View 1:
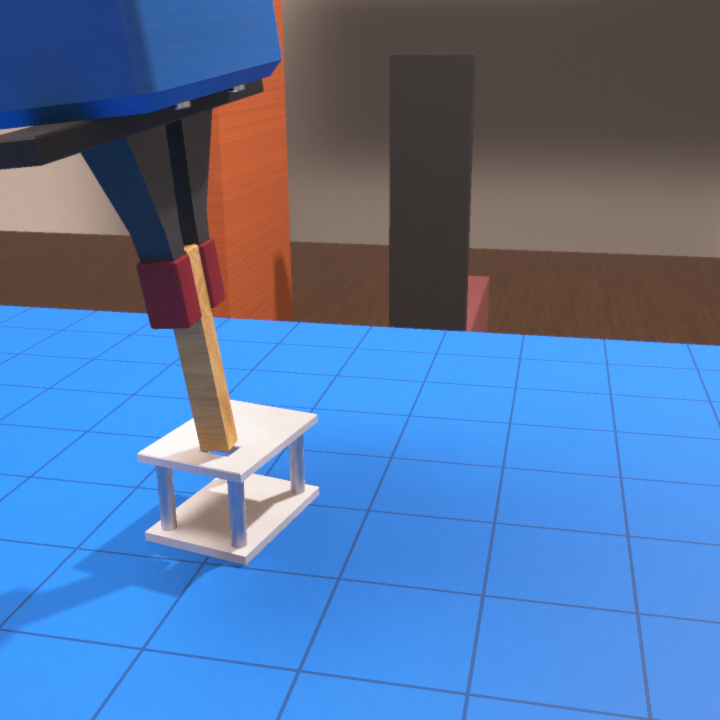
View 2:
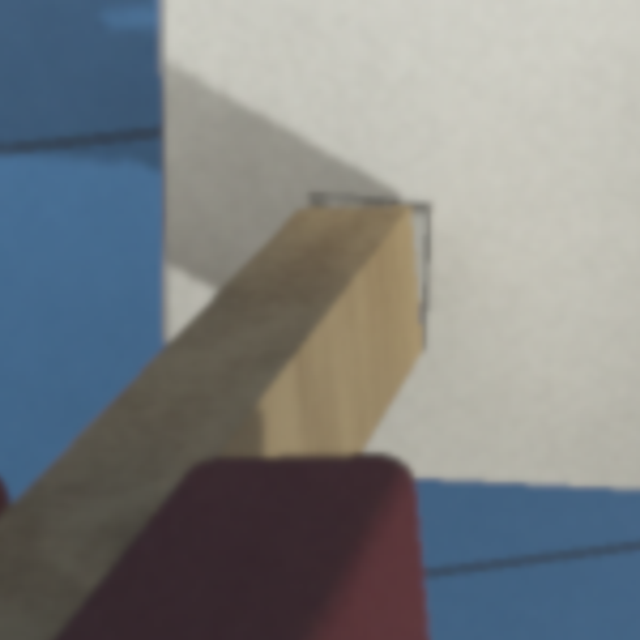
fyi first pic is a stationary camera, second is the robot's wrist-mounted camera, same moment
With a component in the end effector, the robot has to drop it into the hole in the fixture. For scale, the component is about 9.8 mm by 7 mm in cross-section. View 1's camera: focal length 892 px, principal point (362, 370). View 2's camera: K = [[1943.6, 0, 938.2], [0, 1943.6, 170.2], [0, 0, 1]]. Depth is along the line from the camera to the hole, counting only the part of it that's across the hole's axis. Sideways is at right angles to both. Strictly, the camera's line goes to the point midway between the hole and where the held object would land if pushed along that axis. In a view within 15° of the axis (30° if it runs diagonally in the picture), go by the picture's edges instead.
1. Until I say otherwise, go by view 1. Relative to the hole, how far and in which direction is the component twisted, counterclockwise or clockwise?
It's twisted 8° counterclockwise.
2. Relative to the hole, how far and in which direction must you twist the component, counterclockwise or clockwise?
Twist it 8° clockwise.
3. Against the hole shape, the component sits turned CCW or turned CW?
CCW
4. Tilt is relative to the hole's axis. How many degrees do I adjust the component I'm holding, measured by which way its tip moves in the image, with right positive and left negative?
-7°
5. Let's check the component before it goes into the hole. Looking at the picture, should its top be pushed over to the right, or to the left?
Right
